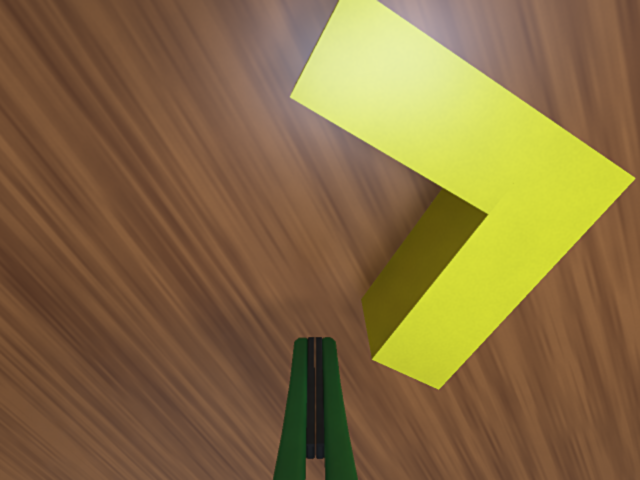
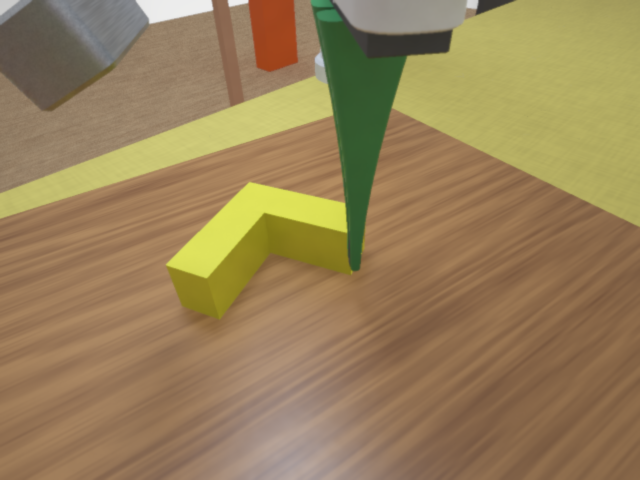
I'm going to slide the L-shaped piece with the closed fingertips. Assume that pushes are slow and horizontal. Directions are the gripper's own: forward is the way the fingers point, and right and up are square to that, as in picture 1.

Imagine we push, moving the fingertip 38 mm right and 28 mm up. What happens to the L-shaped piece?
It slides, and turns counterclockwise by about 15° (seen from above).

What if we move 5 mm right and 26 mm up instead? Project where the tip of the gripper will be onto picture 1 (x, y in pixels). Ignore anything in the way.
(330, 268)

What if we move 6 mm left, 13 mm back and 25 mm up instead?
(292, 298)

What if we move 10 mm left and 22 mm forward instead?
(286, 301)

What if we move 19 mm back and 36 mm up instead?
(314, 274)
